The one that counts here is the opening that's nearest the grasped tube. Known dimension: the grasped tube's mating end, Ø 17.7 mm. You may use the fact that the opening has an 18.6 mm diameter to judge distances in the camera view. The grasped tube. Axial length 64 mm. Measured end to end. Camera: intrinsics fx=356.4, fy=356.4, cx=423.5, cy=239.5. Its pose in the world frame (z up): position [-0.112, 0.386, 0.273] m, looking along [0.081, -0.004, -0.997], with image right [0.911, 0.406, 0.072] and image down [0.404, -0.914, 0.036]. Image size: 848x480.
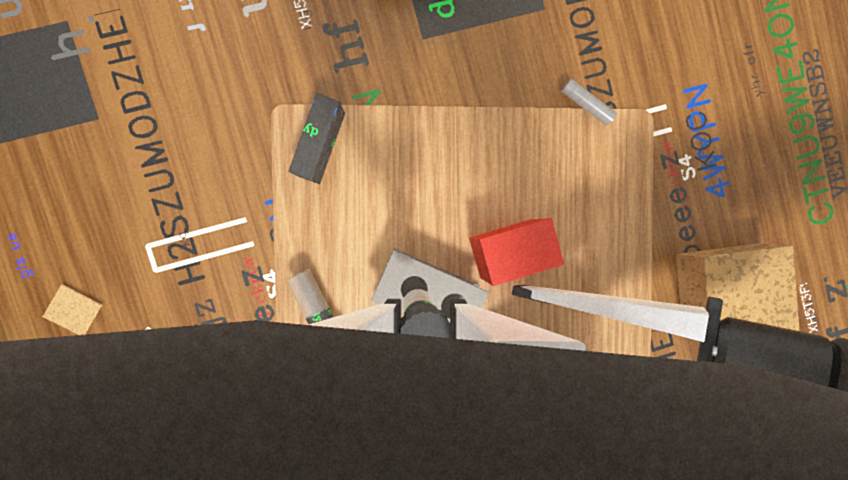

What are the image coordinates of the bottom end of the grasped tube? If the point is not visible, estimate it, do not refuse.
[417, 304]
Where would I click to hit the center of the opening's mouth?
[414, 289]
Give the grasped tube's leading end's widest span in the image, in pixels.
28 px
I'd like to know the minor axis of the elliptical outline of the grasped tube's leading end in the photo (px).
27 px
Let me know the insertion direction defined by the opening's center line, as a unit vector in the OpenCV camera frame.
[-0.07, -0.04, 1.00]
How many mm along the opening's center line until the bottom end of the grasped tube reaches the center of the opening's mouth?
Can't tell exactly when looking along the axis: probably 20 to 46 mm. A look from the side would help.
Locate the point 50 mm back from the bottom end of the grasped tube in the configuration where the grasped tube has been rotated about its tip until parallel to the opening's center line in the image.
[424, 329]
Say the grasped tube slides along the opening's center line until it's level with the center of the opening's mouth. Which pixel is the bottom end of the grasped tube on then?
[414, 292]
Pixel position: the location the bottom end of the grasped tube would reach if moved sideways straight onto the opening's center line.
[417, 301]
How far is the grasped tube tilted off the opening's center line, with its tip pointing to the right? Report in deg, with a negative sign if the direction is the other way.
0
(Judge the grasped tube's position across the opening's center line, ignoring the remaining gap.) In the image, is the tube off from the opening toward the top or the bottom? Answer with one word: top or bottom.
bottom
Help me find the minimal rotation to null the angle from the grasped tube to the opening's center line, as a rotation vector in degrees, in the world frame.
[0, 0, 0]
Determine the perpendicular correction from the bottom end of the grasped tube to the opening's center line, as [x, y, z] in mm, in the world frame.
[-0.9, 1.5, 0.0]
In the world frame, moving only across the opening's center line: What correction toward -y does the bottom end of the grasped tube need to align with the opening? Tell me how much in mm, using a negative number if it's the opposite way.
-1.5
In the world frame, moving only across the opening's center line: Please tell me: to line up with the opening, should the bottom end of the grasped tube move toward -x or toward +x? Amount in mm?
-x, 0.9 mm
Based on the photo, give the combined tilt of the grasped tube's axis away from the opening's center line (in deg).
0°
